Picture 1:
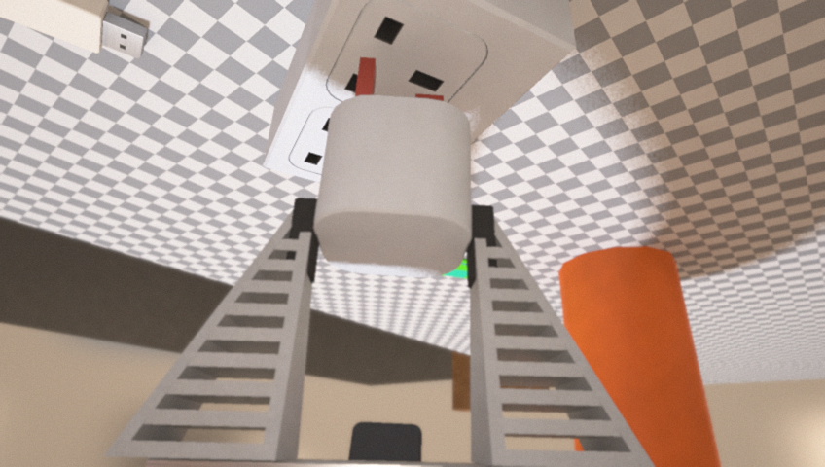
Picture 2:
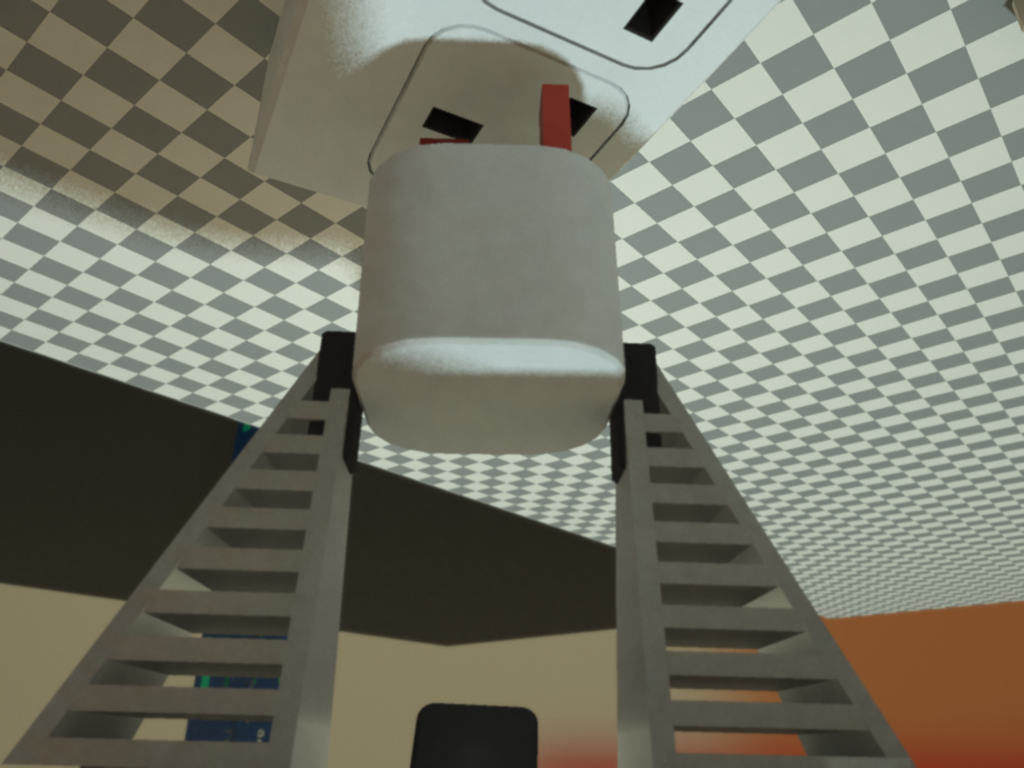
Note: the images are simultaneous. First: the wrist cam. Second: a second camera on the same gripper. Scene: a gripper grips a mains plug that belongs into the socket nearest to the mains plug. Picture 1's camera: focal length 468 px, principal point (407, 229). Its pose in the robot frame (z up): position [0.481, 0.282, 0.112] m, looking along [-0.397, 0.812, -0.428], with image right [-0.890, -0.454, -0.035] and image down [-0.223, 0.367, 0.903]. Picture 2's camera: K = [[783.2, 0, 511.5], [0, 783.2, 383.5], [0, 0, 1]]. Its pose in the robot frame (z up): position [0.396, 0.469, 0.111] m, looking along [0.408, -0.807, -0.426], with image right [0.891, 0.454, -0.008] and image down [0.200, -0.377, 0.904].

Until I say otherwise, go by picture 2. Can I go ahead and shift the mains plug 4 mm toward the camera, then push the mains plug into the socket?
Not yet. That move goes the wrong way. Twist the mains plug 24° clockwise, as seen from its tail end. Move the mains plug 4 mm away from the camera. Then guide it straight in.
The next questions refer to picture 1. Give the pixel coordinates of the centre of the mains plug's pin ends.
(402, 96)
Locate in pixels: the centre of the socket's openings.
(402, 71)
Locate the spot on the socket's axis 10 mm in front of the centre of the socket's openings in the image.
(401, 99)
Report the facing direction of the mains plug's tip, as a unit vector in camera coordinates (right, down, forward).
[0.05, -0.90, 0.43]
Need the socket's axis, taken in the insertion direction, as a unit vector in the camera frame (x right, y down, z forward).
[0.04, -0.90, 0.43]
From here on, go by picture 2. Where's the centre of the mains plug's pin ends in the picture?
(490, 146)
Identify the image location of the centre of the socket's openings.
(492, 140)
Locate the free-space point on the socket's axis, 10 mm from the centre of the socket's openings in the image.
(491, 186)
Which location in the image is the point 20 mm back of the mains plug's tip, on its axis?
(489, 246)
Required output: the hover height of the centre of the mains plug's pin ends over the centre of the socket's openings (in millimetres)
5
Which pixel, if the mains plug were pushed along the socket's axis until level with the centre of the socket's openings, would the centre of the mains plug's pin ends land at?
(490, 122)
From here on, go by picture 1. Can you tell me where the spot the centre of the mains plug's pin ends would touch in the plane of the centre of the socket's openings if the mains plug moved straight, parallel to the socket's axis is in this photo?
(403, 82)
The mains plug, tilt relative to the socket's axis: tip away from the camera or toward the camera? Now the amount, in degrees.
0°
